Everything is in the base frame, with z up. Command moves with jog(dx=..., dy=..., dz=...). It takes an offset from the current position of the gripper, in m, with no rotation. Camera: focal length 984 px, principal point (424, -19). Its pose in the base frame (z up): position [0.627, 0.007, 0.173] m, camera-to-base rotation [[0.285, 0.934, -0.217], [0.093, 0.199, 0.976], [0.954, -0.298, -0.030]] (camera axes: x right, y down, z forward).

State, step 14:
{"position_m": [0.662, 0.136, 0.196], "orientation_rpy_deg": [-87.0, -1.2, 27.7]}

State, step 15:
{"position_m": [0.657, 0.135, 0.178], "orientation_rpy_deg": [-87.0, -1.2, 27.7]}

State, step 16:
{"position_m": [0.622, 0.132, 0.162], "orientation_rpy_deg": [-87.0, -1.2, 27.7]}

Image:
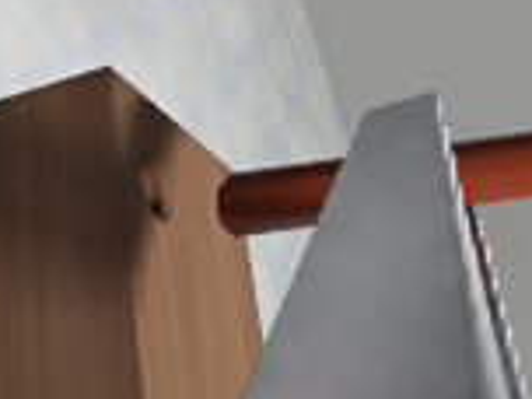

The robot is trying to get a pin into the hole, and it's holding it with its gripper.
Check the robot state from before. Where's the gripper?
[0.622, 0.132, 0.162]
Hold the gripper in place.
jog(dx=0.000, dy=0.000, dz=0.000)
